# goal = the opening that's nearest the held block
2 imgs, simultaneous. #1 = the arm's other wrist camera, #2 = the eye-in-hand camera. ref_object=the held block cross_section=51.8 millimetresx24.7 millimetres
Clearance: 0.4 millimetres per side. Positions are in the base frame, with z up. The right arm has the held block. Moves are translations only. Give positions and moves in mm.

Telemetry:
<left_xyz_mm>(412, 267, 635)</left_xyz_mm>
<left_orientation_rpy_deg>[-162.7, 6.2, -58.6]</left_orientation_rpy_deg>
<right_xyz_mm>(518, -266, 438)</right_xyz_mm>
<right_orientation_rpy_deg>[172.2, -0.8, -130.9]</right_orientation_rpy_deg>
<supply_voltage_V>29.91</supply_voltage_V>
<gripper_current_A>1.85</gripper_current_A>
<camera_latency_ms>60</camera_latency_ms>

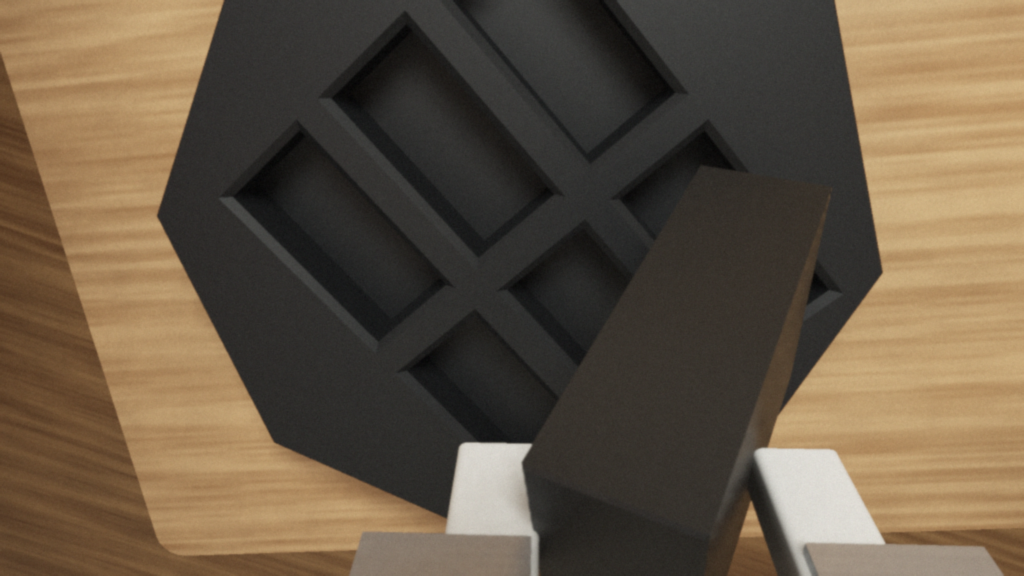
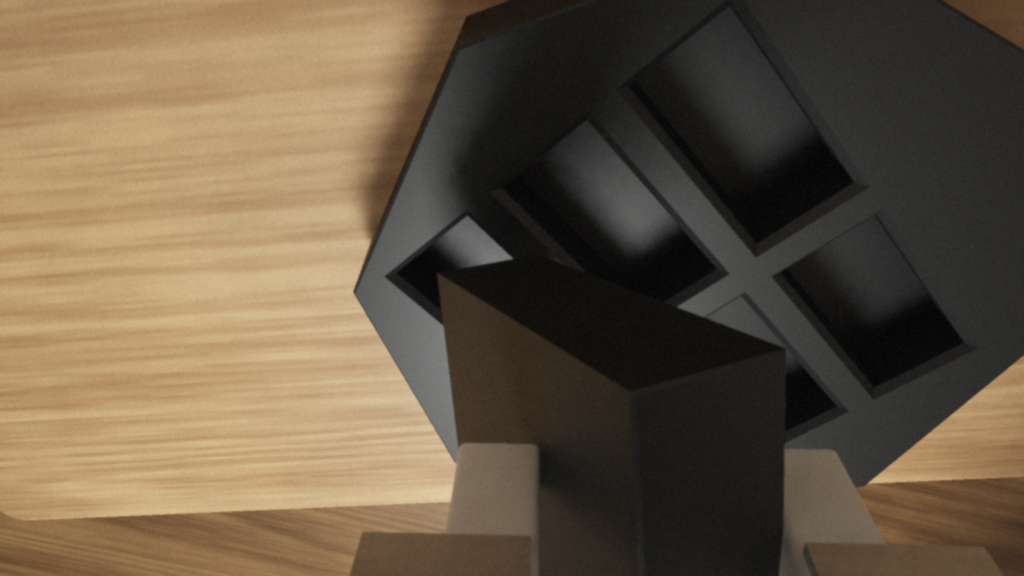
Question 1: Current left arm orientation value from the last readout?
[-162.7, 6.2, -58.6]
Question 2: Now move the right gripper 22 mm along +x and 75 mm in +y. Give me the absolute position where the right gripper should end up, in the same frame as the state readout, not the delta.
(540, -191, 438)
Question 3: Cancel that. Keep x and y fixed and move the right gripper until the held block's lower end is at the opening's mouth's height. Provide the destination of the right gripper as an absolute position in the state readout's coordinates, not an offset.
(518, -266, 416)
